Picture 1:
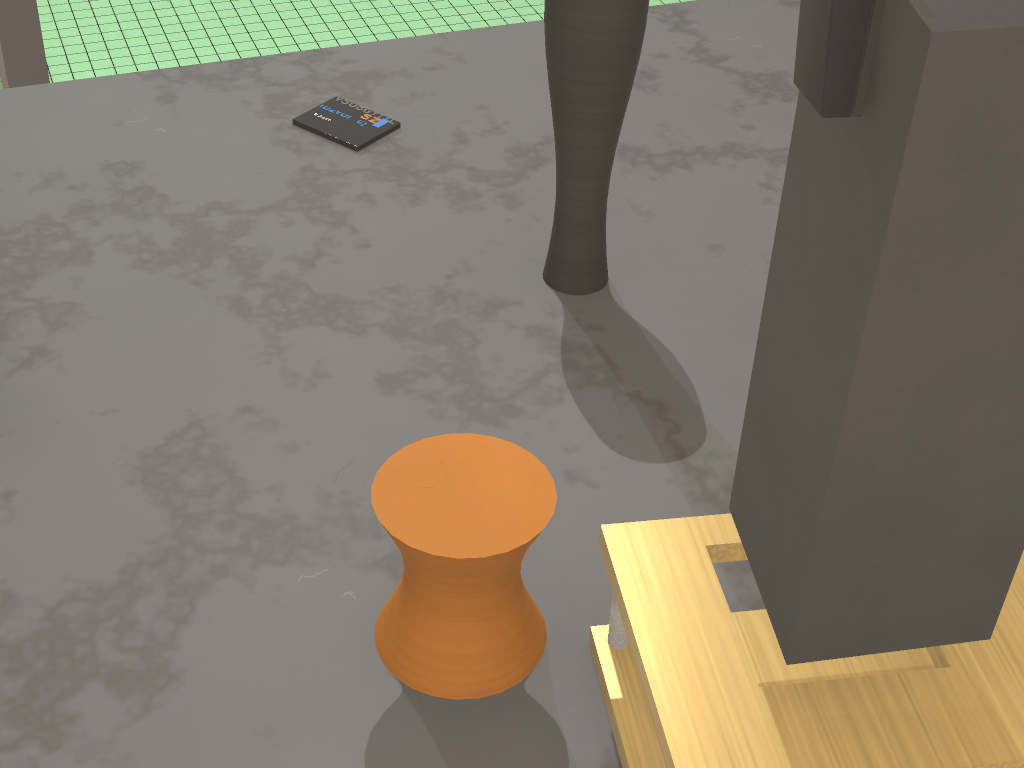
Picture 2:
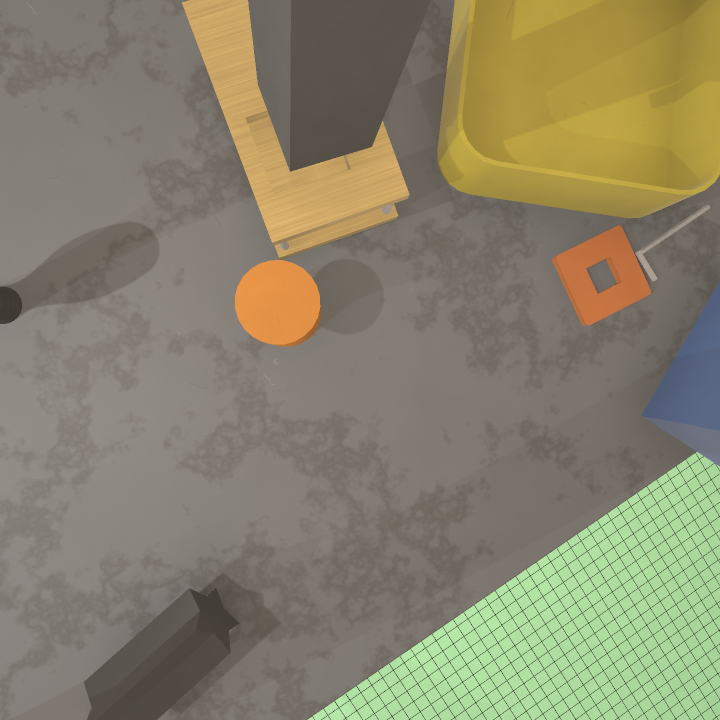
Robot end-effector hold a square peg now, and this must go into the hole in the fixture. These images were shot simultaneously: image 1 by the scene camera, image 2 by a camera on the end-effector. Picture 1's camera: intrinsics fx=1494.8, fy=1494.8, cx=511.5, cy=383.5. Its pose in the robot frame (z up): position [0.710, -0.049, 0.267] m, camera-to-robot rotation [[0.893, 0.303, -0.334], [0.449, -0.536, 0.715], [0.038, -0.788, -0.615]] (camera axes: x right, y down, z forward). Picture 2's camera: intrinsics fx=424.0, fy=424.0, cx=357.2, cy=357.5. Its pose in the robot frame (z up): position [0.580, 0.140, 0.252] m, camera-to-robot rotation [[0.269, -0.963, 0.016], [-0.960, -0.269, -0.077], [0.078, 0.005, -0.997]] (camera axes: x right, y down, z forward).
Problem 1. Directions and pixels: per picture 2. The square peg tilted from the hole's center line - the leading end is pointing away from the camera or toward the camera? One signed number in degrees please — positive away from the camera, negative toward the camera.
+1
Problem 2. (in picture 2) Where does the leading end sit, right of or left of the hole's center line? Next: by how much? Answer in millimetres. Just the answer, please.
Right, 9 mm
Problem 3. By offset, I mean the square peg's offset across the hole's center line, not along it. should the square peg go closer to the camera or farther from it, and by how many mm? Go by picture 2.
closer to the camera, 2 mm
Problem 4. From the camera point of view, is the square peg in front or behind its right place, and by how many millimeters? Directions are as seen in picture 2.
Behind, 2 mm
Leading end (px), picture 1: (854, 571)
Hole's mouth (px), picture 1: (823, 603)
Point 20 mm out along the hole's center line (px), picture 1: (839, 535)
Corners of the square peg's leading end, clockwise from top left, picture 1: (729, 508), (914, 487), (990, 639), (786, 665)
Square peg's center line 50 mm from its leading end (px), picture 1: (903, 385)
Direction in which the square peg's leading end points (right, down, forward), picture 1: [-0.02, 0.74, 0.68]
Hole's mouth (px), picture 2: (298, 143)
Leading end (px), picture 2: (316, 116)
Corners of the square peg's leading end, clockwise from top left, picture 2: (257, 84), (341, 62), (371, 147), (289, 171)
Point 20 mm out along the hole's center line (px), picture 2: (295, 121)
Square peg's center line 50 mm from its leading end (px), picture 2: (325, 35)
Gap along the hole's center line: 19 mm
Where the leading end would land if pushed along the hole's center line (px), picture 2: (316, 138)
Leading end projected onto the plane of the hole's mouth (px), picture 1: (837, 637)
